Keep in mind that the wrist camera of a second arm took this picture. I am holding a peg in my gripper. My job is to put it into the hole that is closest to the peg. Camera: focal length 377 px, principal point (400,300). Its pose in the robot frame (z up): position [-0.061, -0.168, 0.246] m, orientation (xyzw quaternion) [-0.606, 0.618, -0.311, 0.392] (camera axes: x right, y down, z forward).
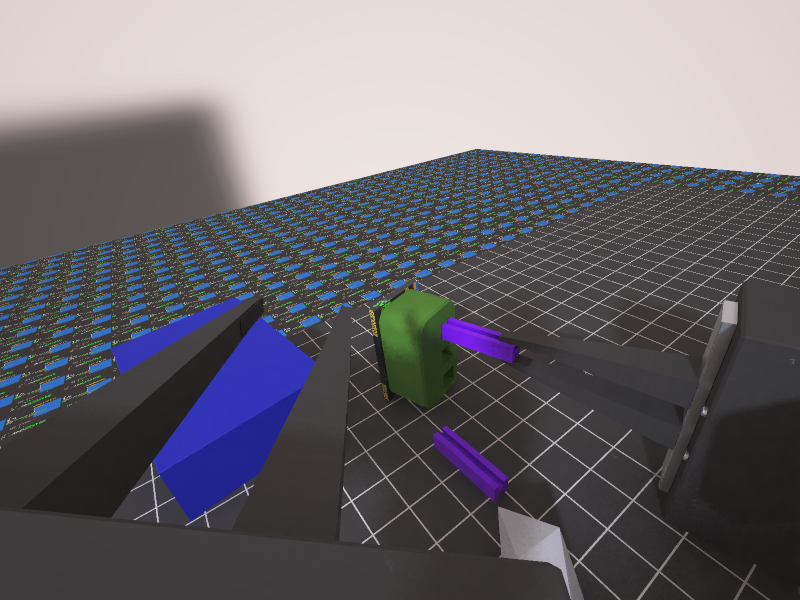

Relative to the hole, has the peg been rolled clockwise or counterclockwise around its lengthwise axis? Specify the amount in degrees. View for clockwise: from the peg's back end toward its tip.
Hard to tell from this view: probably between 12° clockwise and 17° counterclockwise. A closer look or another angle would help.
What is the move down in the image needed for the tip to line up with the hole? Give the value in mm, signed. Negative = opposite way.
+0.1
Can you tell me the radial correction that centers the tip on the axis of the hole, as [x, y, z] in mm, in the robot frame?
[0.0, 0.0, -0.1]
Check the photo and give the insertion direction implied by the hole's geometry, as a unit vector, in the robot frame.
[0.58, 0.82, 0.00]
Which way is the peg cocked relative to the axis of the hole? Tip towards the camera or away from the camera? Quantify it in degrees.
0°
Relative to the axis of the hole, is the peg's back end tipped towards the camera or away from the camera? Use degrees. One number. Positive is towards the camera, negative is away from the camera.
0
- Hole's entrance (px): (445,328)
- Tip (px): (446,328)
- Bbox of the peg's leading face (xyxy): [441, 317, 450, 339]
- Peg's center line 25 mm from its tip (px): (473,337)
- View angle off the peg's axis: 63°
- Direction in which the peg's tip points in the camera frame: [-0.79, -0.23, 0.57]
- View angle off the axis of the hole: 63°
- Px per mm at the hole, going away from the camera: 0.6
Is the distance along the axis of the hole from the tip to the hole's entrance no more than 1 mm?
Yes
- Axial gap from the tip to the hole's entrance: 0.2 mm
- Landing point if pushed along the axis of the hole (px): (445,328)
